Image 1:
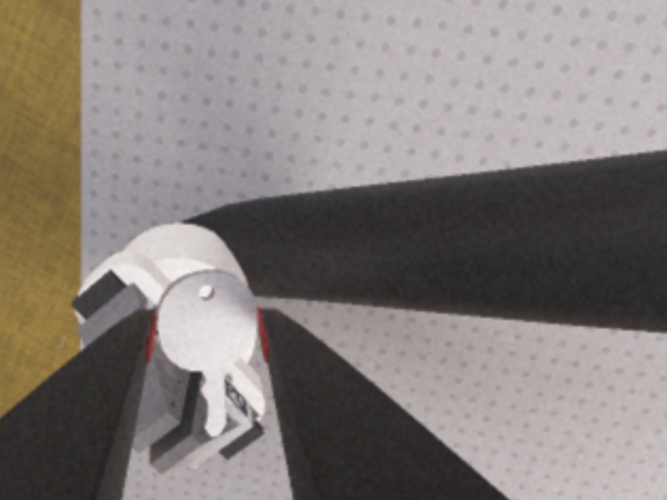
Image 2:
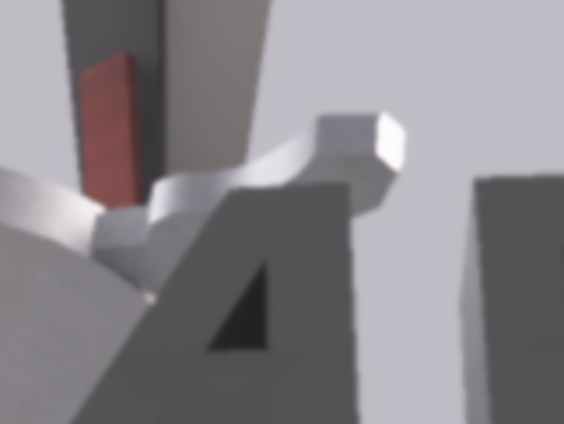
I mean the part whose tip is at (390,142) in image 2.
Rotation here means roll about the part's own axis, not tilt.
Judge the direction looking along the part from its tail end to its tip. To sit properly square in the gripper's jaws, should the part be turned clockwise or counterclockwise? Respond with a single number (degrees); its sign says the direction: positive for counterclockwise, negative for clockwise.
-15.6
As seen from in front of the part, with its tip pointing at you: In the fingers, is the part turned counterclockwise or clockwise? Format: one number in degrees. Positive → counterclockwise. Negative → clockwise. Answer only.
-15.6
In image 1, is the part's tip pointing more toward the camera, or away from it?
away
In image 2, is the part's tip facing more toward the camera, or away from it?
toward
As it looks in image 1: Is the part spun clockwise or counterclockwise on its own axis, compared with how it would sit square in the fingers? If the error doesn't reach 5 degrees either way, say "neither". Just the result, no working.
counterclockwise
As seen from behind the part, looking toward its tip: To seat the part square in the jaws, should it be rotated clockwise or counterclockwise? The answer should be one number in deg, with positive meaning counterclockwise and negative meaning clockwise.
-15.6
